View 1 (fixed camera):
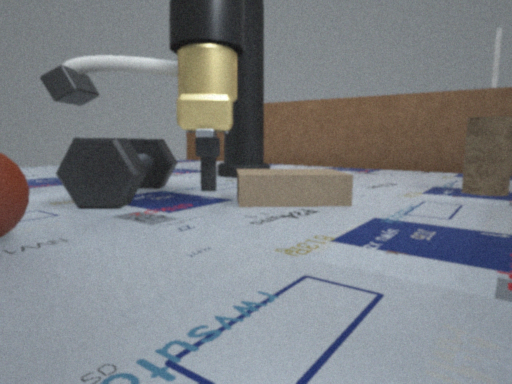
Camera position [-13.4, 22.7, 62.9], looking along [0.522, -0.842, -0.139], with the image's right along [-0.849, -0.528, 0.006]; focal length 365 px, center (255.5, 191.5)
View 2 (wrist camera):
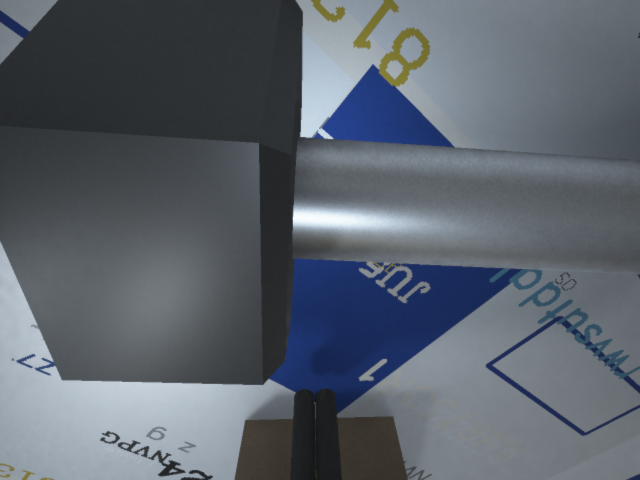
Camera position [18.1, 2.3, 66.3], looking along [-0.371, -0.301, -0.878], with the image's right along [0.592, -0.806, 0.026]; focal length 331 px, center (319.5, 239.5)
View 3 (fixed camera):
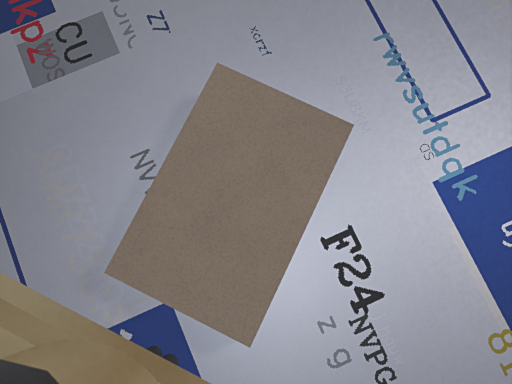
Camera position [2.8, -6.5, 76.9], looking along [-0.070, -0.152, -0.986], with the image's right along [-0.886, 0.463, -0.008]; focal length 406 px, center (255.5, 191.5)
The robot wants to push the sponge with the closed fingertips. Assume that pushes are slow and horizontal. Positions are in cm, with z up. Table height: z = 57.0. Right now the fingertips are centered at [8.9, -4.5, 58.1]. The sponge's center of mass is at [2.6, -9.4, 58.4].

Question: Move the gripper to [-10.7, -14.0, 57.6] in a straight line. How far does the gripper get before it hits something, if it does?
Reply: About 2.1 cm
